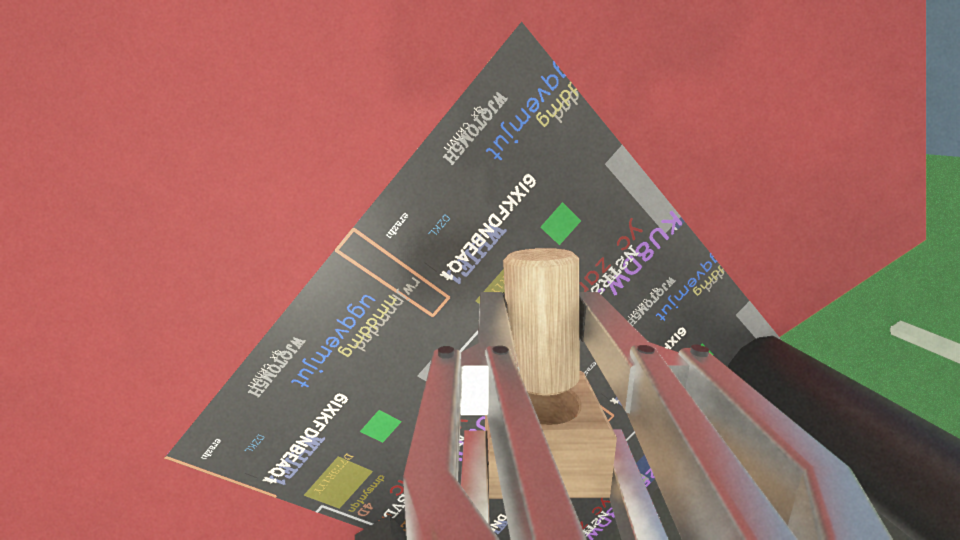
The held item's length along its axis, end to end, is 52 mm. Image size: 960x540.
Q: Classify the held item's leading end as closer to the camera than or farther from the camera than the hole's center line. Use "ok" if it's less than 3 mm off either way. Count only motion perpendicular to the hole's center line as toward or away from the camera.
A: ok
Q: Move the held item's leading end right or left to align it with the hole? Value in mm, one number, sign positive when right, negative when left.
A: +0.1
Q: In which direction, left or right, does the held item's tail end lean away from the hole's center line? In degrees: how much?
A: 4.1° left
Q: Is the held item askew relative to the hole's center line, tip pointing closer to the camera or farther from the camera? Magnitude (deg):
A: 3.1° closer
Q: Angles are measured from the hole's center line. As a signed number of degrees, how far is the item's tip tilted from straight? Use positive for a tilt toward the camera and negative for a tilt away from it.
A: +3.1°
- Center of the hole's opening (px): [542, 400]
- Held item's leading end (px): [543, 379]
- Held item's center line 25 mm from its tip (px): [542, 322]
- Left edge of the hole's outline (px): [507, 396]
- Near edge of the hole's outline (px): [541, 422]
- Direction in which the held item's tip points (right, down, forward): [0.06, 0.97, 0.22]
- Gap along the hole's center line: 10.0 mm
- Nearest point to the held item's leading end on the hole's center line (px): [543, 379]
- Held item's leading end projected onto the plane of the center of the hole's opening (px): [542, 401]
